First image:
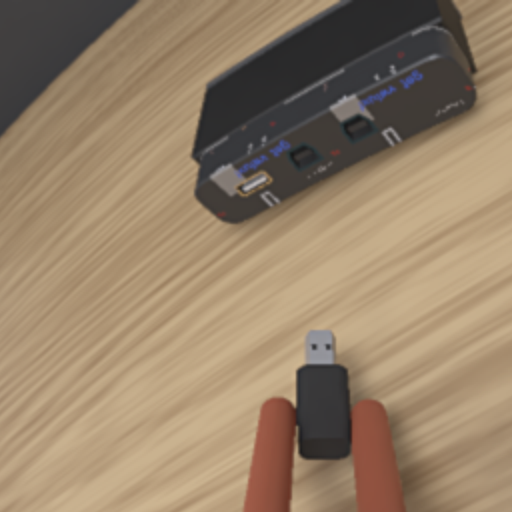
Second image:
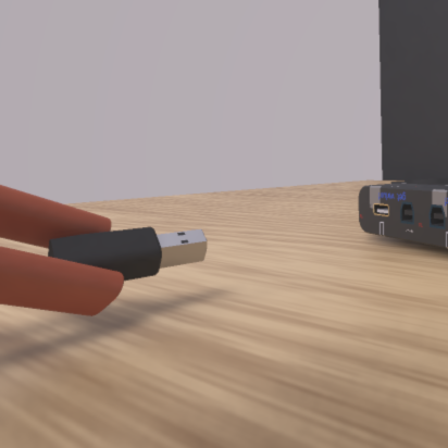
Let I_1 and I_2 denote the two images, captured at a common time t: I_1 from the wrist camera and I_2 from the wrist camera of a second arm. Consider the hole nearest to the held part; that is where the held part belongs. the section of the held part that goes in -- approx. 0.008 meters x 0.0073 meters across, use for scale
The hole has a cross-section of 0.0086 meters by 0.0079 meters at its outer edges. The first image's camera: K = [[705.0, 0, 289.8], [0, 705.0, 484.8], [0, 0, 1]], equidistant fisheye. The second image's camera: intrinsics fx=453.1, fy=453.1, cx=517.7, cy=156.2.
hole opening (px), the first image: (303, 156)
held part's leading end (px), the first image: (320, 338)
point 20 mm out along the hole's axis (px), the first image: (301, 194)
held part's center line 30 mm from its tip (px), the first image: (324, 437)
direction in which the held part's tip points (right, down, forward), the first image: [-0.01, -0.89, 0.45]
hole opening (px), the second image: (407, 212)
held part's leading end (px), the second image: (202, 243)
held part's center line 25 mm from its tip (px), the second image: (95, 259)
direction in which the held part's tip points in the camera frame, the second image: [0.62, -0.02, 0.79]
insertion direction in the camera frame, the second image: [0.66, -0.02, 0.75]
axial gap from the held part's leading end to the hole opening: 81.6 mm
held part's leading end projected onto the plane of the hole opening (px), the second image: (417, 214)
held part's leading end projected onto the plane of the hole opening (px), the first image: (321, 146)
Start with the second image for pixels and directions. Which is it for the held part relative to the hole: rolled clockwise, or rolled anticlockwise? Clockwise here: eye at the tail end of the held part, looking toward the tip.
clockwise
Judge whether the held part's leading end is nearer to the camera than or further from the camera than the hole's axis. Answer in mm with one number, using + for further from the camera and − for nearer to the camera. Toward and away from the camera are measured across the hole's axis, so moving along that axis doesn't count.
-7.4
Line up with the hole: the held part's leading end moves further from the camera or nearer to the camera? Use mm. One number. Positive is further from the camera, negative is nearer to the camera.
7.4
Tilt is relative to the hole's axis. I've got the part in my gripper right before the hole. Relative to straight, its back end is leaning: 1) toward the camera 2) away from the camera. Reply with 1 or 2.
1
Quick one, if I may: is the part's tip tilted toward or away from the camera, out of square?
Away
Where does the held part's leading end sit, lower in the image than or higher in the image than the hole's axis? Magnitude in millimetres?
lower, 1.3 mm
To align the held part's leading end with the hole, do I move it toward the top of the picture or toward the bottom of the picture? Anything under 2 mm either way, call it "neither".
neither
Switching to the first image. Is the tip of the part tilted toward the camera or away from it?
away
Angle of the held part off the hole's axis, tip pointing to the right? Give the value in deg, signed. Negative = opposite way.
-3
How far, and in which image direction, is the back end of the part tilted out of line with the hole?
3° to the right
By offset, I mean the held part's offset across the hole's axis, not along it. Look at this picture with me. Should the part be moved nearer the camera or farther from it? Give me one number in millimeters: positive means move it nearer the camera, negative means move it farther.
-4.4 mm
